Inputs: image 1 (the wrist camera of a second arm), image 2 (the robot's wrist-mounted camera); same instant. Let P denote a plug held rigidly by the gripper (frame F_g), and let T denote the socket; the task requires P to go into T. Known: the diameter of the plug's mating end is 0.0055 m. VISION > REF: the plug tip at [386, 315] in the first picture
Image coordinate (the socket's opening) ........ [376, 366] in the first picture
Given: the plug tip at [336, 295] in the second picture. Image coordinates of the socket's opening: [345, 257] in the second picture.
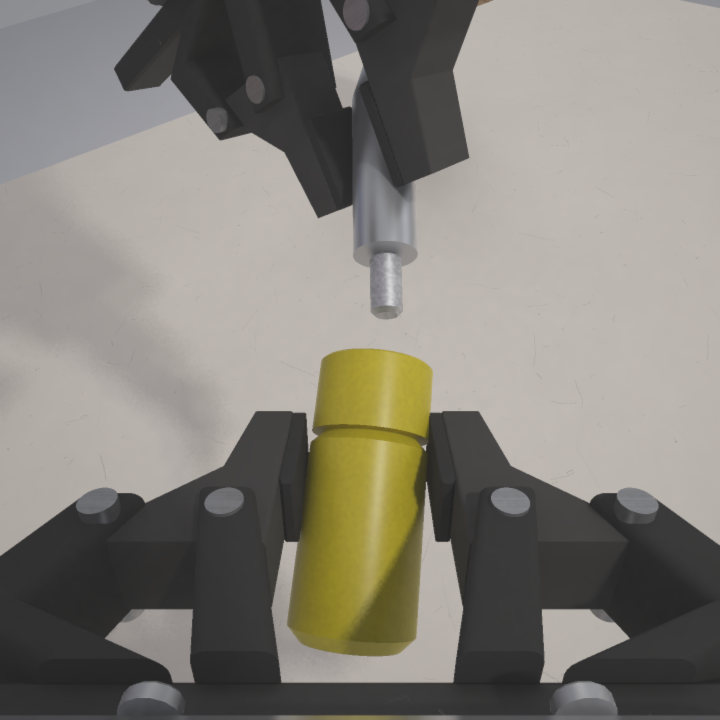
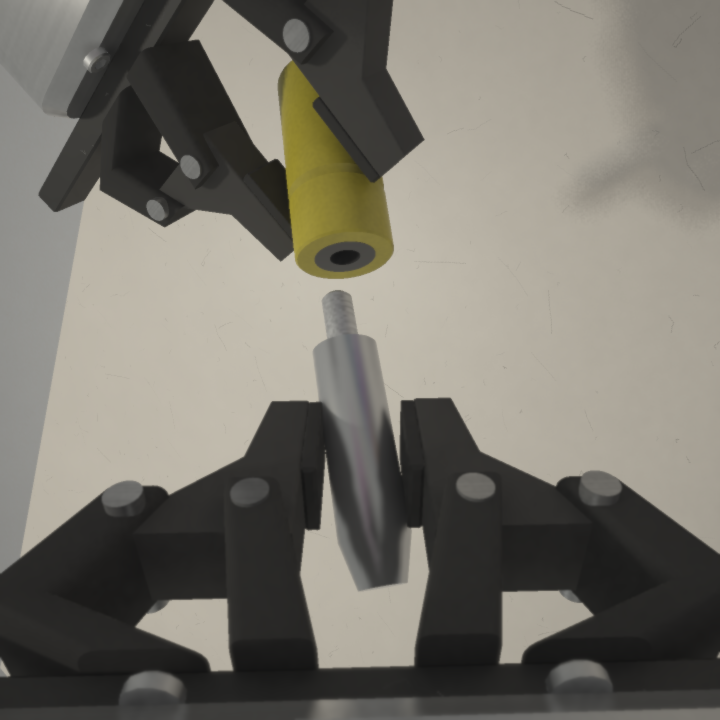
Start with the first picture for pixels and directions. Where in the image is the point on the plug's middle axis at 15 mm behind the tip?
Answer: [384, 234]

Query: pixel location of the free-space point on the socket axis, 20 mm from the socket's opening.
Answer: [387, 261]

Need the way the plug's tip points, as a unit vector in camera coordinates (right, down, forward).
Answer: [0.01, 0.97, -0.25]

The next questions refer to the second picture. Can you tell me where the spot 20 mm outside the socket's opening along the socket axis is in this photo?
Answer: [358, 357]

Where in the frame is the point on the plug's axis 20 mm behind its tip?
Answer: [352, 397]

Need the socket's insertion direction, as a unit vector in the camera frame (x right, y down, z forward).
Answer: [-0.13, -0.94, 0.30]

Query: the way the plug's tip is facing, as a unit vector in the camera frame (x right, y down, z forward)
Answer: [-0.16, -0.90, 0.42]

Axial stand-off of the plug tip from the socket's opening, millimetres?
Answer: 8.3 mm

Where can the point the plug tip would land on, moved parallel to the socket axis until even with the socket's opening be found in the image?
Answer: [331, 255]

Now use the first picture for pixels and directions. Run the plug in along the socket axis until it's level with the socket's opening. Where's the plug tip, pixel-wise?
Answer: [382, 362]

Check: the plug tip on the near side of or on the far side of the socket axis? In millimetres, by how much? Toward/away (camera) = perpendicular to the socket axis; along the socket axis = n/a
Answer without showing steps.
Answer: 2.8 mm to the near side

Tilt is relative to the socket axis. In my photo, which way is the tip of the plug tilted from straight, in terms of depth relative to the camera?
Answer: Away from the camera

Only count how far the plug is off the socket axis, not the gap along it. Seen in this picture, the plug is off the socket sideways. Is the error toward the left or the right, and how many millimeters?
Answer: Toward the right, 0.8 mm

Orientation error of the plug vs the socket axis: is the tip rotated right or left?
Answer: Right

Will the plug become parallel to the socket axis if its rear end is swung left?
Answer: No

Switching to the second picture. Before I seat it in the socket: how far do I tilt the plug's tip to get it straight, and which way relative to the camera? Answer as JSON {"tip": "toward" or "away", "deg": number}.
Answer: {"tip": "toward", "deg": 7}

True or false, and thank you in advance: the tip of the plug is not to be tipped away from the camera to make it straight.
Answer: True
